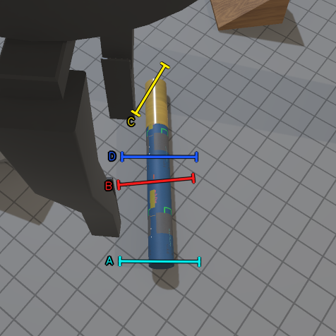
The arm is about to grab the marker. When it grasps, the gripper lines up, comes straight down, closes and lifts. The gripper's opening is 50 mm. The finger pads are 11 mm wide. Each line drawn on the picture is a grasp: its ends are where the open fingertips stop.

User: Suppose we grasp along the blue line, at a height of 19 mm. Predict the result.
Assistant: The fingers miss it, and close on air.
